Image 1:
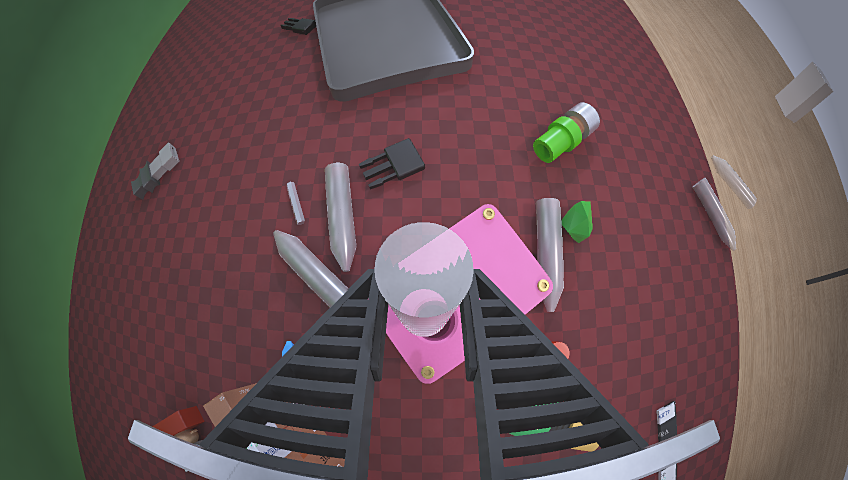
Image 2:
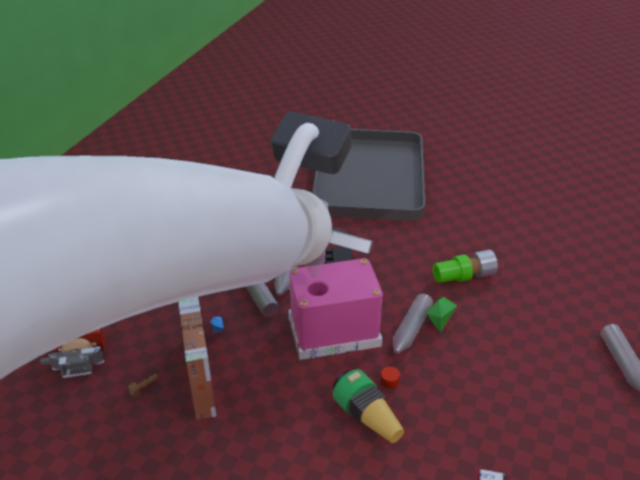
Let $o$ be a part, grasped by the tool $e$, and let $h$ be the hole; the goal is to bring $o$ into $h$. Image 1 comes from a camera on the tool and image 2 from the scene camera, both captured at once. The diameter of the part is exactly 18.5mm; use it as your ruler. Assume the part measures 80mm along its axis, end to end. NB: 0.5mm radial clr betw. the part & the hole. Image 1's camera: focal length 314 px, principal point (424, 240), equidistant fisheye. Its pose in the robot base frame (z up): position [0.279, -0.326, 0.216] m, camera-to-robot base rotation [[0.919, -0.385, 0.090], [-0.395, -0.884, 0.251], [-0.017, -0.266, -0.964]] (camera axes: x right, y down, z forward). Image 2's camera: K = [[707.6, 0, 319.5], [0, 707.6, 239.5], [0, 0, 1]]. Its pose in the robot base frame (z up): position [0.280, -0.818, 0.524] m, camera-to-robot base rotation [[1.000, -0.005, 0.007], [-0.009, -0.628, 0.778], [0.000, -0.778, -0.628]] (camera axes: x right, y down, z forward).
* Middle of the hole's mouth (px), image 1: (434, 320)
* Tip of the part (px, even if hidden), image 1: (424, 317)
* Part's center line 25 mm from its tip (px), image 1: (424, 309)
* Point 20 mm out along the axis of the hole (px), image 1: (435, 320)
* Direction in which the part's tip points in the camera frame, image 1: [0.00, 0.35, 0.93]
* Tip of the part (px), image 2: (313, 277)
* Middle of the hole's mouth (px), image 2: (317, 288)
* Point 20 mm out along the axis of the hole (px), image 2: (317, 272)
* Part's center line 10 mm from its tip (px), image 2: (313, 268)
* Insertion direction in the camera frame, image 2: [0.00, 0.78, 0.63]
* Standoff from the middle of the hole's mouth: 11.2 mm
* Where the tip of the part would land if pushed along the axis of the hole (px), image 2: (313, 286)
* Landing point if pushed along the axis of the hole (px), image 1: (424, 318)
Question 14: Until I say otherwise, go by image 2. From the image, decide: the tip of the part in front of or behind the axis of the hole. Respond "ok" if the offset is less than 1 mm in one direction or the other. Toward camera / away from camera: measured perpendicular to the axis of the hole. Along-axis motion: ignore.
Behind
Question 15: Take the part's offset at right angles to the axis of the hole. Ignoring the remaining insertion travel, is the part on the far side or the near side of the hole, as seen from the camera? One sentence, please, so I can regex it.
It is on the far side.
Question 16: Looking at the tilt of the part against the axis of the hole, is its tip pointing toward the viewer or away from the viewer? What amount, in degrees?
4.5 degrees toward
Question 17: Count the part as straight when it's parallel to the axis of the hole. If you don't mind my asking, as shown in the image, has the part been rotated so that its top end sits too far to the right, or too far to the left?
Its top end sits 3.0° too far to the right.
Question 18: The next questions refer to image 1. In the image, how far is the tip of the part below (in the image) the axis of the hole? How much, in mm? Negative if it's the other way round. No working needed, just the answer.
-1.2
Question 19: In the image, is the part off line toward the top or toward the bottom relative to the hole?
Toward the top
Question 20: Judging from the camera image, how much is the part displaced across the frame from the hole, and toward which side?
4.8 mm toward the left
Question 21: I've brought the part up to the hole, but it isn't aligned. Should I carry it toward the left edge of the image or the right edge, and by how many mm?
The right edge, 4.8 mm
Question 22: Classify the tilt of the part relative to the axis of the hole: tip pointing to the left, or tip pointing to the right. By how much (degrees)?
1.0 degrees left
